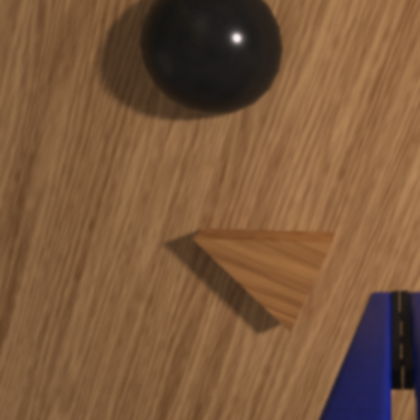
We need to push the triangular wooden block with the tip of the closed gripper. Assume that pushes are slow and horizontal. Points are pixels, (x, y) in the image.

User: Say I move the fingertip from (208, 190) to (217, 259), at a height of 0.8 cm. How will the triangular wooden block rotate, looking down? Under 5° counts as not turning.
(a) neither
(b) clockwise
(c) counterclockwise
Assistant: c
